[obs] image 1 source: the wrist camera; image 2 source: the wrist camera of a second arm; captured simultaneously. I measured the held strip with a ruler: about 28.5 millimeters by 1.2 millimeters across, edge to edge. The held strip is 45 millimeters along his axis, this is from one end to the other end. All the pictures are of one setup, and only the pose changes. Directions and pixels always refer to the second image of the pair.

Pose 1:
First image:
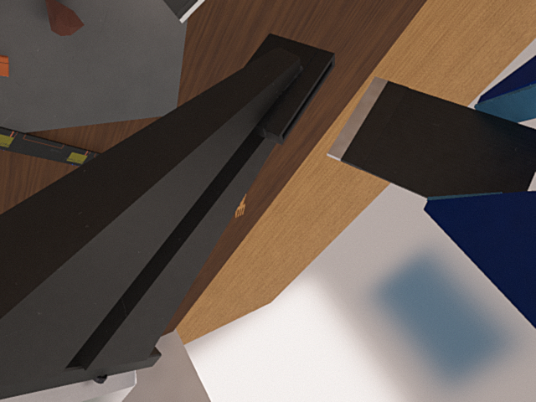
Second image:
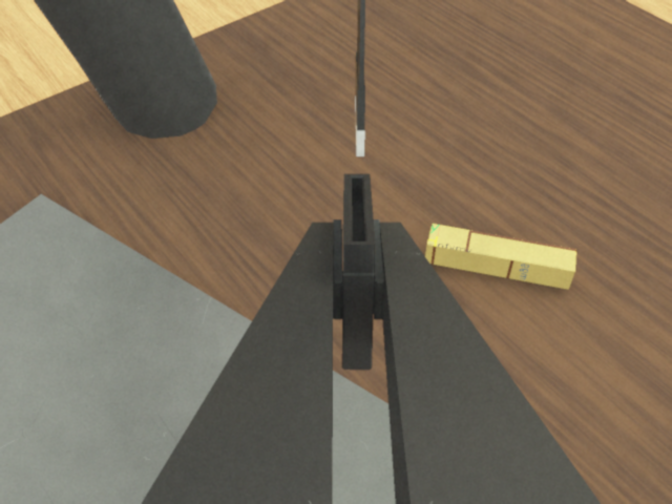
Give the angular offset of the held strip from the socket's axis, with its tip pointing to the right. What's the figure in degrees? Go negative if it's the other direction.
0

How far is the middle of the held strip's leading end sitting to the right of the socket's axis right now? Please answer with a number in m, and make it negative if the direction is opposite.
0.0000

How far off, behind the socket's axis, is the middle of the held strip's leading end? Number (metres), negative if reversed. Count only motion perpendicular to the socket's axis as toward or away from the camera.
0.0000
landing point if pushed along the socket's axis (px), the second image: (357, 205)
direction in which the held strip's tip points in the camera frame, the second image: [0.00, 0.90, 0.44]
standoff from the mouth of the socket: 0.0138 m

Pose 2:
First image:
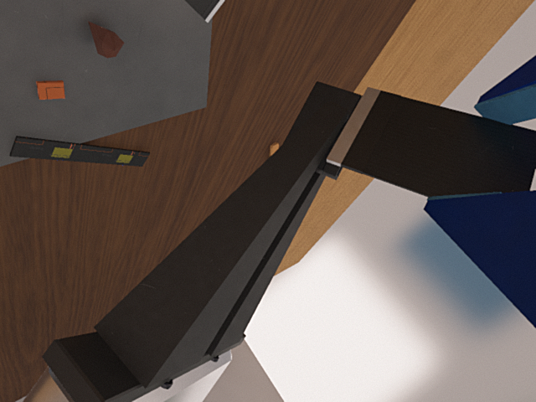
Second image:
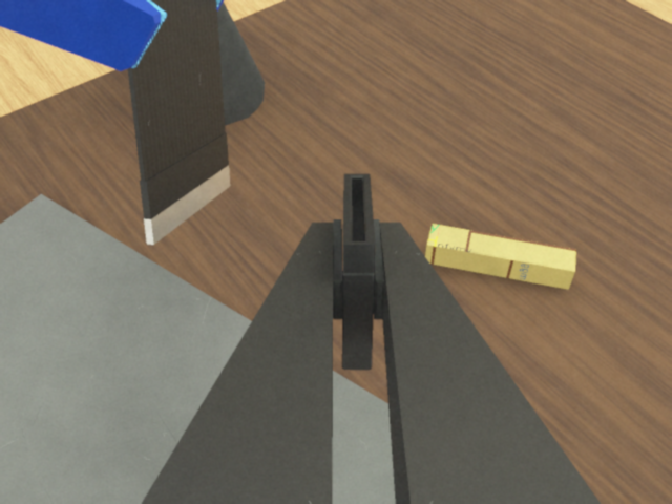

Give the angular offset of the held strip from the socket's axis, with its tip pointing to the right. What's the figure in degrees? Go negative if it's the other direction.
0

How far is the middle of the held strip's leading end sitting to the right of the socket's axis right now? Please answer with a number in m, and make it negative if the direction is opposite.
-0.0283

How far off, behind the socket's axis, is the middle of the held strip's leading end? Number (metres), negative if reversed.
-0.0044
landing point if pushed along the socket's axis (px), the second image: (193, 220)
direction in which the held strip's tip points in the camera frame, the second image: [0.01, 0.92, 0.40]
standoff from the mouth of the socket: 0.0015 m

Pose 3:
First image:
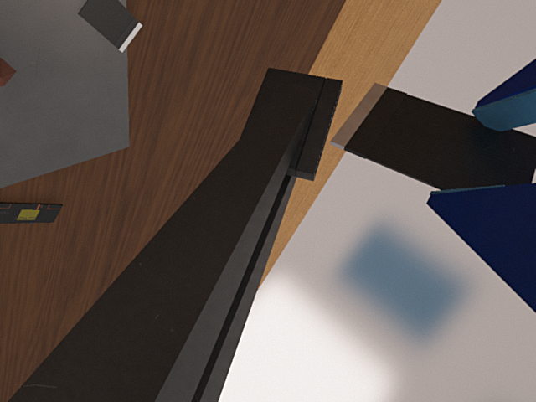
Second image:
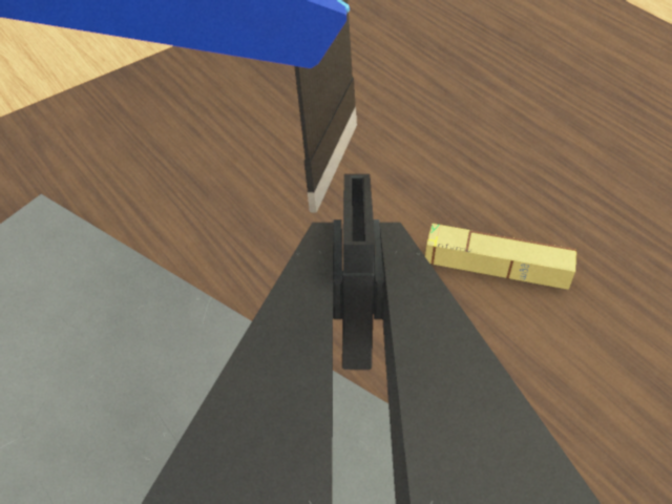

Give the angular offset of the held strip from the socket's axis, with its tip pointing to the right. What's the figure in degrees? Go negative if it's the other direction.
4

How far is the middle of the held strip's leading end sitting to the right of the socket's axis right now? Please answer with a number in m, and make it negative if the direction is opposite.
-0.0041

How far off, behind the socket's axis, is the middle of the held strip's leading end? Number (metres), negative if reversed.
0.0048
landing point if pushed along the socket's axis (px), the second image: (335, 194)
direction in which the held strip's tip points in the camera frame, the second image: [0.07, 0.77, 0.64]
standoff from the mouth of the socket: 0.0057 m

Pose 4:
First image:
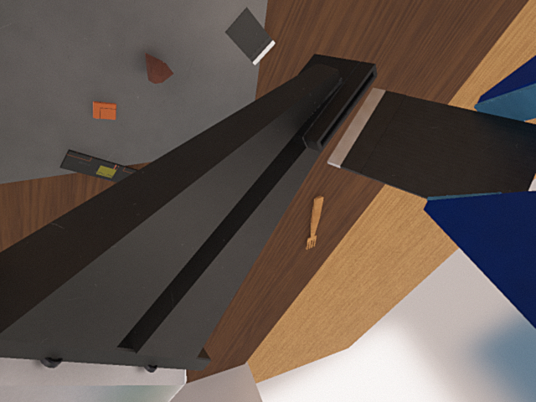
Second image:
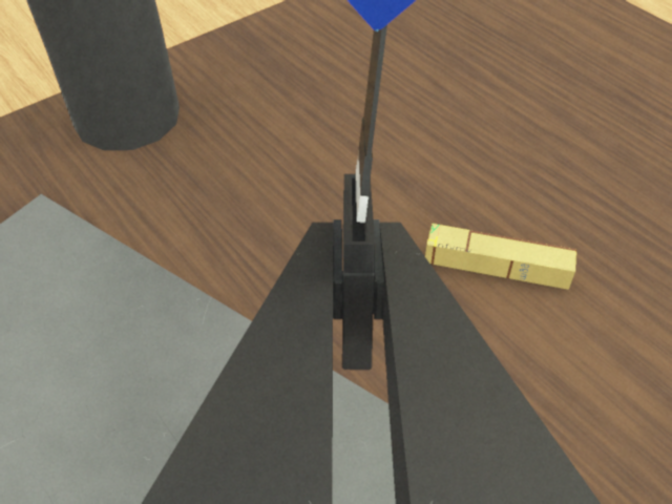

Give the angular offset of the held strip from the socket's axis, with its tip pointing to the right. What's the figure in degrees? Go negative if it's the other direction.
-6

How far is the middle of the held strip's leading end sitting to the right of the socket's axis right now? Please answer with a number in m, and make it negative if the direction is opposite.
0.0003

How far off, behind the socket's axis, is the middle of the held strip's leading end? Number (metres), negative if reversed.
-0.0052
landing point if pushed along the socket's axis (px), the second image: (359, 216)
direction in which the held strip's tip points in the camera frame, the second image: [-0.10, 0.93, 0.36]
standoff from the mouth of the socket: 0.0042 m

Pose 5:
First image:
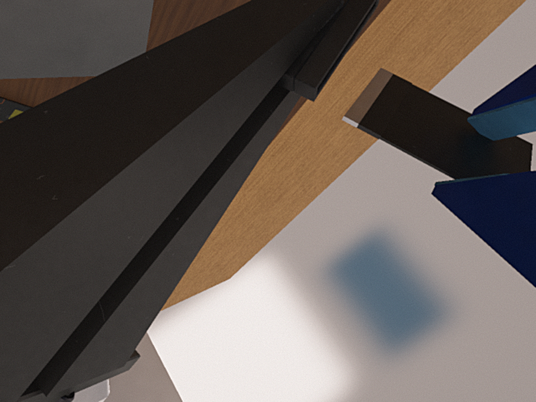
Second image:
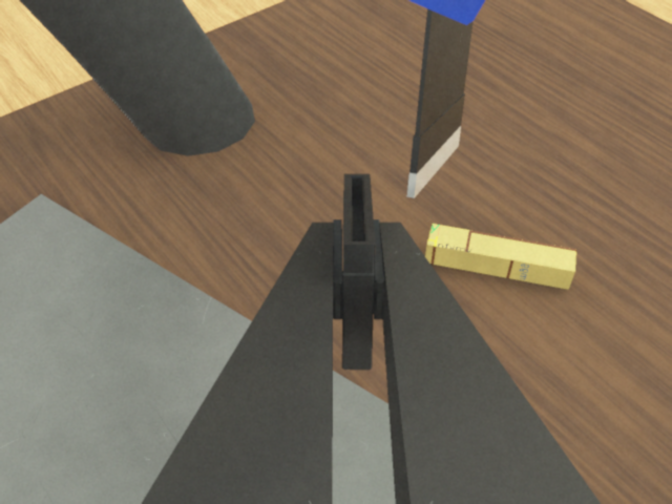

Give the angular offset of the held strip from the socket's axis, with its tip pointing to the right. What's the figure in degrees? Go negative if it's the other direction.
-3

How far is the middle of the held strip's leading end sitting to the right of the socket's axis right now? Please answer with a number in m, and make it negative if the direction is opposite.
0.0132

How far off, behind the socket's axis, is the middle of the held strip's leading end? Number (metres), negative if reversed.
0.0012
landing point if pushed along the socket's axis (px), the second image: (432, 205)
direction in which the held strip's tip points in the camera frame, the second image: [-0.05, 0.89, 0.45]
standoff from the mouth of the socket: 0.0067 m
